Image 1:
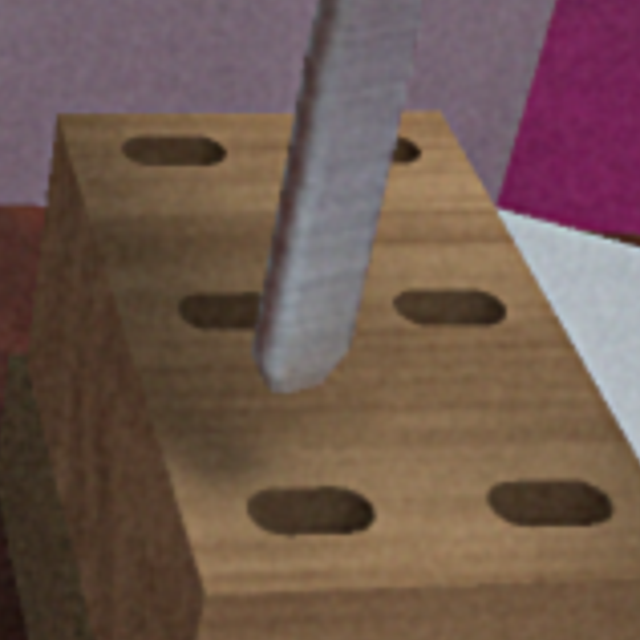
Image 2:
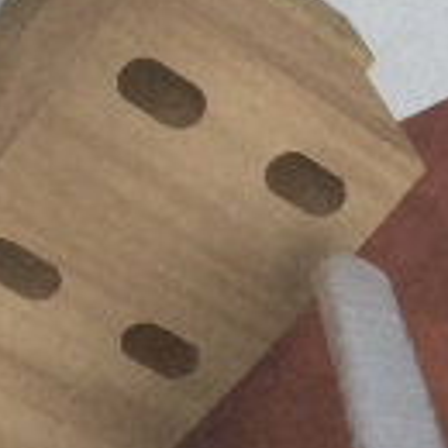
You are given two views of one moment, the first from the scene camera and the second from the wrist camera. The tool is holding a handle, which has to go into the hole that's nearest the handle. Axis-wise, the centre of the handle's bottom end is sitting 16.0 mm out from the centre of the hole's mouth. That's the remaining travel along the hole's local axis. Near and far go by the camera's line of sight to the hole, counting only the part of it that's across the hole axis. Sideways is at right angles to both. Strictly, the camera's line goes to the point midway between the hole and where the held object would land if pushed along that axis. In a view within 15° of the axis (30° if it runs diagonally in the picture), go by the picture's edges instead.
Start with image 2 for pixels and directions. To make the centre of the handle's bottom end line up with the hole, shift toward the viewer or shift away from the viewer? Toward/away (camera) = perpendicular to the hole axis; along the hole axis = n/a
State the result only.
toward
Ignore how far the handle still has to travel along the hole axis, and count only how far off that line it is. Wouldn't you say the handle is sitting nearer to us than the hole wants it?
No
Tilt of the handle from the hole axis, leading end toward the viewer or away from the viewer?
toward
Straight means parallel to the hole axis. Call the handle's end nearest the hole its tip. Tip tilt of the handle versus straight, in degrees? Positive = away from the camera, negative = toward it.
-2°
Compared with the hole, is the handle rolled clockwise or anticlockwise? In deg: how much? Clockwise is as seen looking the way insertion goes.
19° anticlockwise
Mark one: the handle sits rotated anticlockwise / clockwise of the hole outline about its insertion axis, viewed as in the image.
anticlockwise
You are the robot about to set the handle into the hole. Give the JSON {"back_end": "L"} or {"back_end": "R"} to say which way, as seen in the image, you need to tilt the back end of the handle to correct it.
{"back_end": "R"}
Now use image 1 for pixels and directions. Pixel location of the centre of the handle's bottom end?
[295, 381]
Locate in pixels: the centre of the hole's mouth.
[311, 510]
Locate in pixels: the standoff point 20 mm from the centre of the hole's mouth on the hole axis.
[349, 358]
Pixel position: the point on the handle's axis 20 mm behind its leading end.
[330, 204]
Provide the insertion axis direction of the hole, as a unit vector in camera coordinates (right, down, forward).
[-0.07, 0.75, 0.66]
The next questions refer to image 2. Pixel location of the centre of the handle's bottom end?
[345, 263]
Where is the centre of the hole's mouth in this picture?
[306, 185]
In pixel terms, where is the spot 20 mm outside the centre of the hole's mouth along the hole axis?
[335, 256]
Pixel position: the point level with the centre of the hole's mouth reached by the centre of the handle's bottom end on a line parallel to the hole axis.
[321, 207]
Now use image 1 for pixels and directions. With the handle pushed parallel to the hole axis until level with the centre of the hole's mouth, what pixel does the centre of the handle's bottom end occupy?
[267, 502]
